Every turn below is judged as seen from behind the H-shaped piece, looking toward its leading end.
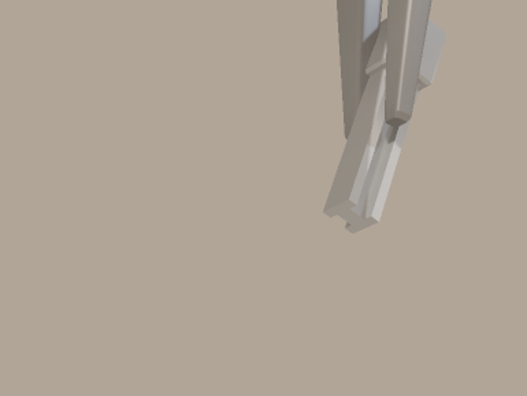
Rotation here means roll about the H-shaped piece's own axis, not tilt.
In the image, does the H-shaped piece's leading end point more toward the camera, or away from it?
Toward
